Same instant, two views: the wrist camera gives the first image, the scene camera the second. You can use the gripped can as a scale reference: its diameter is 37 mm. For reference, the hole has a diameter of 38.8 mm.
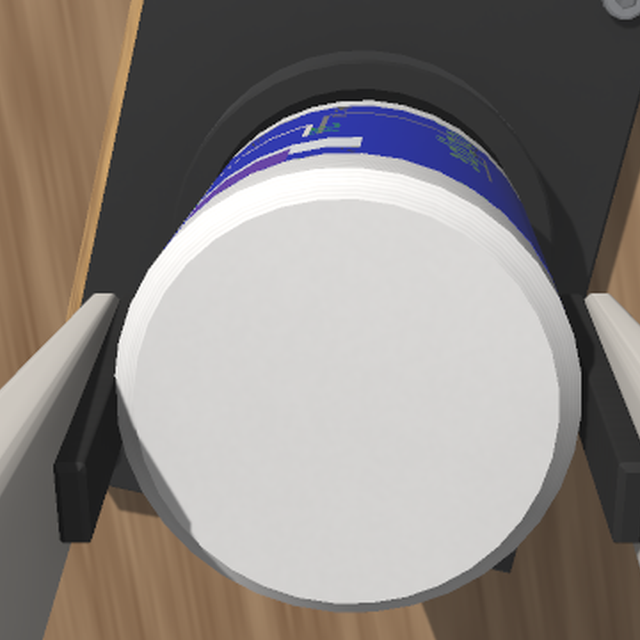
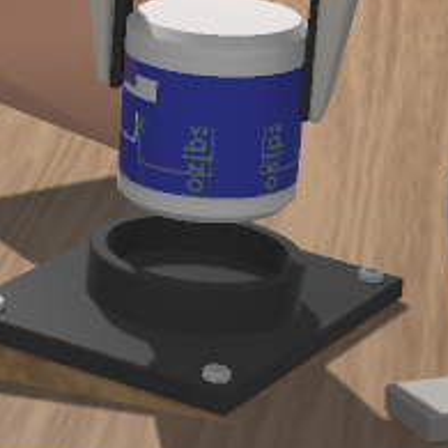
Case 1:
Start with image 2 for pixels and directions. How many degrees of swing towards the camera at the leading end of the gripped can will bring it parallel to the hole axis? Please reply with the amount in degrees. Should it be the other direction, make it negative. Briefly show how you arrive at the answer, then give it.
Leading end at (205, 197)
30 mm back along its center line: (216, 56)
If it were straight, that would be at (222, 57)
The difference has a component of 0.4 px further from the camera
At about 1.35 px/mm, that's 0.4 / 1.35 = 0.3 mm
Its back end leans asin(0.3 / 30) = 1° that way, so its leading end points nearer to the camera
Answer: -1
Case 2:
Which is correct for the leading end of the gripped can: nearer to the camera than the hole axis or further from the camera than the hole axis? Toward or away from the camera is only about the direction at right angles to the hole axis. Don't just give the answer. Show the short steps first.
Image 2: leading end at (205, 197), hole at (197, 248)
Image 1: leading end at (363, 264), hole at (362, 250)
Let g be the gap along the axis, d the offset away from image 2's camera, and s the offset to the right in image 2
s ≈ 0.4 mm
In image 2 it looks 10.7 mm out along the axis: 0.94 g + 0.34 d = 10.7
In image 1 it looks 1.5 mm out along the axis: 0.27 g - 0.95 d - 0.18 s = 1.5
Solving: g = 10.9 mm, d = 1.4 mm
Answer: Further
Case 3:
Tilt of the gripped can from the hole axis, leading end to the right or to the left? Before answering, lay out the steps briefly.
Leading end at (205, 197)
30 mm back along its center line: (216, 56)
If it were straight, that would be at (222, 57)
The difference has a component of 6.9 px to the left
At about 4.95 px/mm, that's 6.9 / 4.95 = 1.4 mm
Its back end leans asin(1.4 / 30) = 3° that way, so its leading end points to the right
Answer: Right
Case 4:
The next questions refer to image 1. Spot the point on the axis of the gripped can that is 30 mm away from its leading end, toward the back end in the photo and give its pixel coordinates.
(350, 365)
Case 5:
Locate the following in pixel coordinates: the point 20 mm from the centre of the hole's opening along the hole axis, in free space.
(364, 303)
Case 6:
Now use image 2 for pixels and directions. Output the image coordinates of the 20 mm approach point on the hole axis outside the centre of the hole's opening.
(208, 157)
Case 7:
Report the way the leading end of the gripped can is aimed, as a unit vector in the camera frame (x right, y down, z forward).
[-0.03, 0.92, 0.38]
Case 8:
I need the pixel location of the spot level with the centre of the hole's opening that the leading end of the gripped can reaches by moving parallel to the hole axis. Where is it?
(199, 245)
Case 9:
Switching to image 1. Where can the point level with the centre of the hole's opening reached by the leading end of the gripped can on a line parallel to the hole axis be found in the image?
(362, 238)
